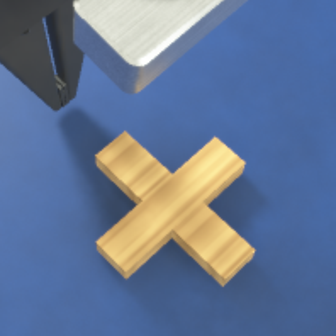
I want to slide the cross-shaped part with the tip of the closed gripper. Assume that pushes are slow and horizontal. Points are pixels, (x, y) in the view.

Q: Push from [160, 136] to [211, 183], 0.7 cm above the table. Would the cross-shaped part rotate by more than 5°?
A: Yes.
